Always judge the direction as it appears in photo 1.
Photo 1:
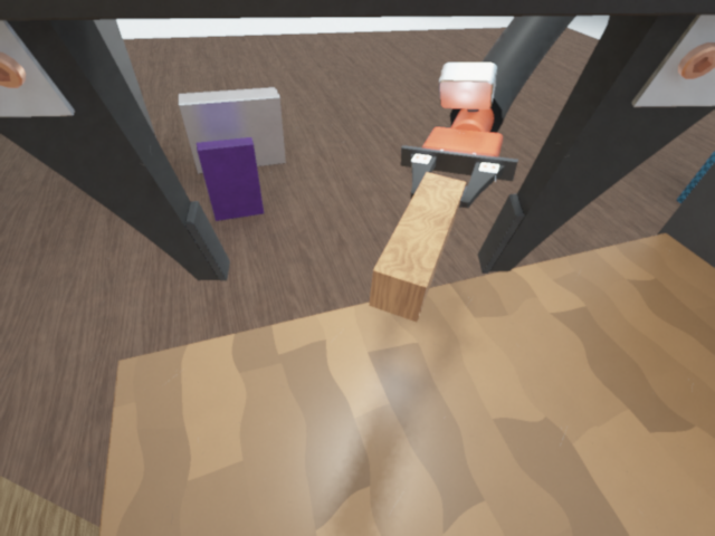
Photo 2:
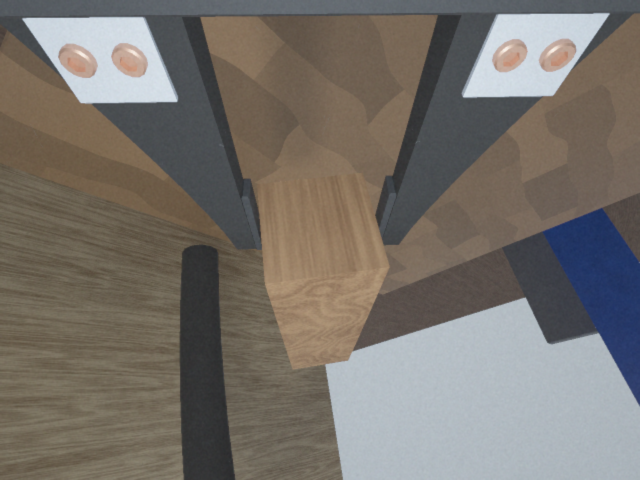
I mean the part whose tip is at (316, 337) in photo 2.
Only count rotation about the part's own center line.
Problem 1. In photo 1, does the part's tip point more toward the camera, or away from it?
Toward
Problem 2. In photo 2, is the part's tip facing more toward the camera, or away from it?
Away
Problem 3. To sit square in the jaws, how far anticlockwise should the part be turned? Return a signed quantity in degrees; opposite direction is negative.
+7
